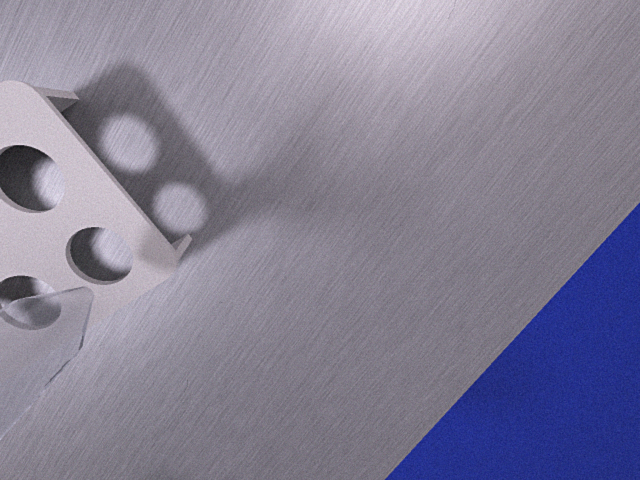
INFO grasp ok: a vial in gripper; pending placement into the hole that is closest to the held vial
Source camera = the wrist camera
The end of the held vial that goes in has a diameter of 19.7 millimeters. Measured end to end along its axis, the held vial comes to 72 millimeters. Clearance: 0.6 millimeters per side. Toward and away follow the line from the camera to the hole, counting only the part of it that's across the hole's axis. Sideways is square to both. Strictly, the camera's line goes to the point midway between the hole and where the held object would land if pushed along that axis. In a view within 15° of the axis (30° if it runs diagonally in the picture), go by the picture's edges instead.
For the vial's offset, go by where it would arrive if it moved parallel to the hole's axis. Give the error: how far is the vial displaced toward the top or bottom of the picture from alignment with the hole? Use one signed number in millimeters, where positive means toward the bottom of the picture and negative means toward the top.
+5.5 mm
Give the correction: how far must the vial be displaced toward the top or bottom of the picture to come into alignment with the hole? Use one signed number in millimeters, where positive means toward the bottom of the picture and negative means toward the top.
-5.5 mm
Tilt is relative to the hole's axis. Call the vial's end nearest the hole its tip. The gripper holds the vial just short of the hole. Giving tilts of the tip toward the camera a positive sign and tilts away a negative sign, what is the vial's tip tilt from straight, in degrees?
+8°
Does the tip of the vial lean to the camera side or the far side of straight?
It leans to the camera side, by 8°.
